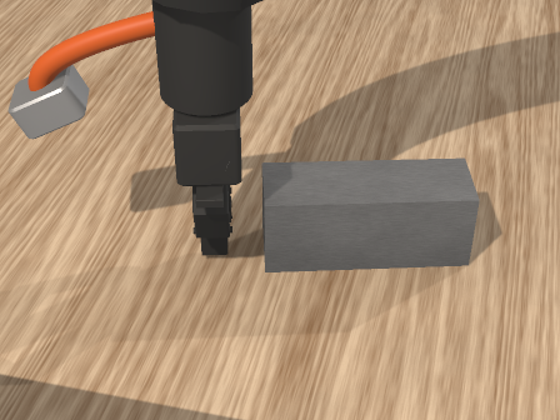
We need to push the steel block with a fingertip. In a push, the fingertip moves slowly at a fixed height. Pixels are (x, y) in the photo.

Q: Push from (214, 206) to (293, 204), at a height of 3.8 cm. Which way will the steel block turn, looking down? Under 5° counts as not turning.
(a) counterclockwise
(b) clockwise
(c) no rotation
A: c
